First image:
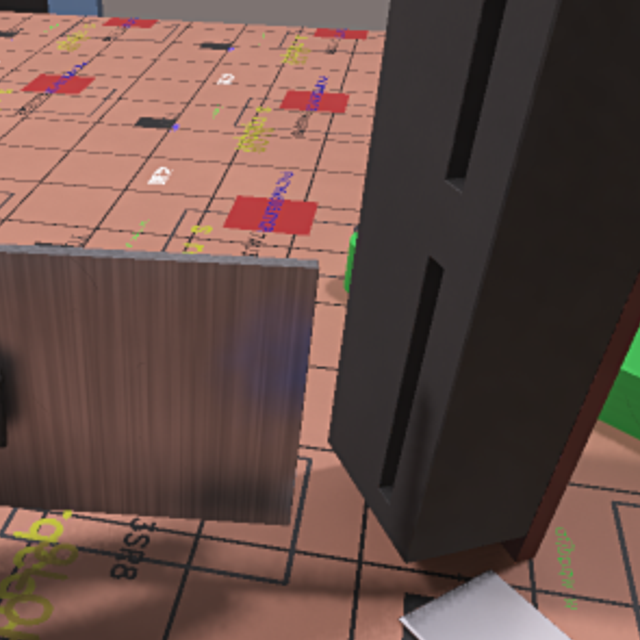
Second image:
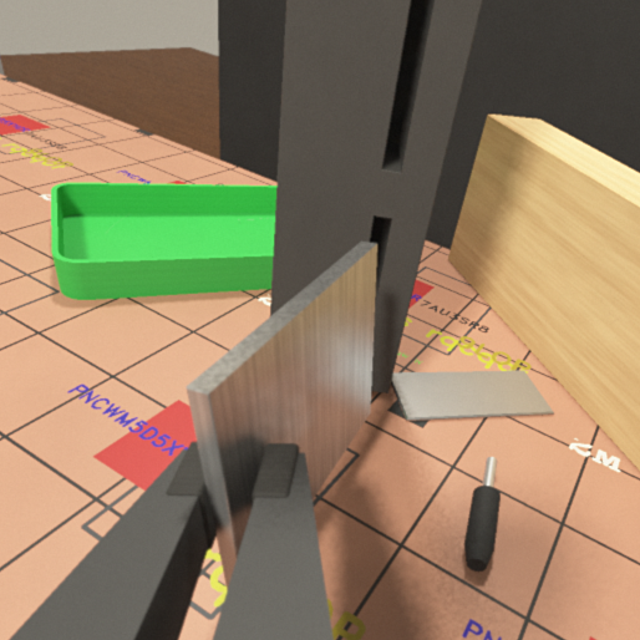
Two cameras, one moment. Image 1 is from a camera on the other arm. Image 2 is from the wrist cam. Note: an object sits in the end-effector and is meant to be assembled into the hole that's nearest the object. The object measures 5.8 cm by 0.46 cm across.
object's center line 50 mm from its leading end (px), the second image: [286, 431]
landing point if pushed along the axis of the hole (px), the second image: [368, 297]
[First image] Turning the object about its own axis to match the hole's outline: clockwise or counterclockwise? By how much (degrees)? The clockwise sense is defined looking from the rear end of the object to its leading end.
clockwise, 8°
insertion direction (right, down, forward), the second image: [0.02, -0.64, 0.77]
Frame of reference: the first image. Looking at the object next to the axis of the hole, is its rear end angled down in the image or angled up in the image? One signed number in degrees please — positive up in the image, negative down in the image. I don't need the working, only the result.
14
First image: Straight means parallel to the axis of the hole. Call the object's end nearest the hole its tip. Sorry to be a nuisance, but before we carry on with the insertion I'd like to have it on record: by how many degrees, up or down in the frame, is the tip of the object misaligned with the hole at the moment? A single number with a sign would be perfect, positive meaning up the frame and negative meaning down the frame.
-14°
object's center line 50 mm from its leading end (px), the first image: [60, 391]
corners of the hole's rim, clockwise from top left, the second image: [373, 215], [392, 219], [362, 371], [347, 369]
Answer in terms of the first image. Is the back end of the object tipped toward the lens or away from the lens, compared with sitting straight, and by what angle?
Away from the lens, 16°
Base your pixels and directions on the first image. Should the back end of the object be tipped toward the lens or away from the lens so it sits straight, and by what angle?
Toward the lens, 16°
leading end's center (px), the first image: [302, 406]
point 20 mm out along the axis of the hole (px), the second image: [366, 334]
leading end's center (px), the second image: [366, 335]
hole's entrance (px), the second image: [367, 301]
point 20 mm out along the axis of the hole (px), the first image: [318, 410]
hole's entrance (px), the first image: [406, 394]
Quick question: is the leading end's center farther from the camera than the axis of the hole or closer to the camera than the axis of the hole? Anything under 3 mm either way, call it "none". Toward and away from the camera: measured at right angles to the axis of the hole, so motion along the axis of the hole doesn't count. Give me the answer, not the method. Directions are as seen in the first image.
none
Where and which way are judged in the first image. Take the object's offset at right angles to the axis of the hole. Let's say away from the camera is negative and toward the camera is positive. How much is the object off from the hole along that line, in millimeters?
+1 mm
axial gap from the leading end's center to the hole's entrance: 24 mm
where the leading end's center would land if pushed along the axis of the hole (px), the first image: [408, 387]
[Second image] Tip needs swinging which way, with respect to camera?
Toward the camera.
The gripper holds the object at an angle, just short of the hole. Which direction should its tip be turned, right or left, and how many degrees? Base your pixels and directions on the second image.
Left, 21 degrees
